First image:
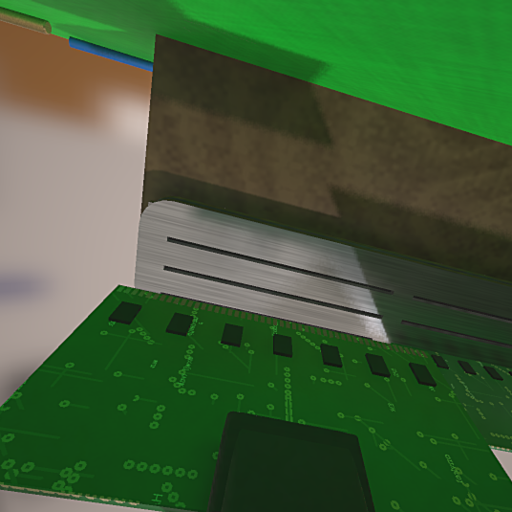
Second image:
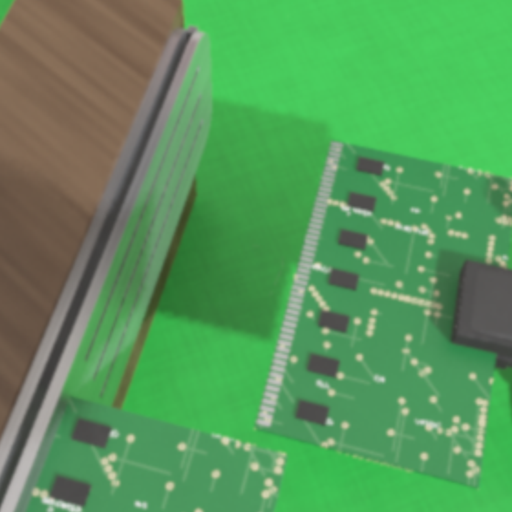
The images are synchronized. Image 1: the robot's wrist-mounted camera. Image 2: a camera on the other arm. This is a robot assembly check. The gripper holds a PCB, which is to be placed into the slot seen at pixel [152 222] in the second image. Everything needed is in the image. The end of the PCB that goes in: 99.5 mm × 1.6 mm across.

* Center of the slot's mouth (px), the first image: (277, 293)
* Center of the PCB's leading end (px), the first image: (281, 321)
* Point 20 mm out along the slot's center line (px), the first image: (277, 316)
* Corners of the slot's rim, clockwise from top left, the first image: (168, 266), (379, 314), (377, 318), (168, 271)
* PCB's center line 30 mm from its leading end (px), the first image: (283, 389)
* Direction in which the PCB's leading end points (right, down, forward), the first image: [-0.02, -0.44, 0.90]
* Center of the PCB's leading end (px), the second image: (296, 271)
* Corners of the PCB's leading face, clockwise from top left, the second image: (329, 145), (329, 148), (256, 420), (256, 418)
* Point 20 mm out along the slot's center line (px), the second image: (218, 238)
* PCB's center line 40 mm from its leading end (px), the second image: (430, 303)
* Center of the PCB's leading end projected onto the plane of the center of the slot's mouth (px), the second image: (157, 238)
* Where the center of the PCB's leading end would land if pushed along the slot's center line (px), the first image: (280, 268)

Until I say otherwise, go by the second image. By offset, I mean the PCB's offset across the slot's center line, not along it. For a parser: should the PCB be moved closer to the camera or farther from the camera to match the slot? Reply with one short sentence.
It should be moved closer to the camera.

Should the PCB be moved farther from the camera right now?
No

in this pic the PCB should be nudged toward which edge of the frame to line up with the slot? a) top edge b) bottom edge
a

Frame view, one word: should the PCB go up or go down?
up
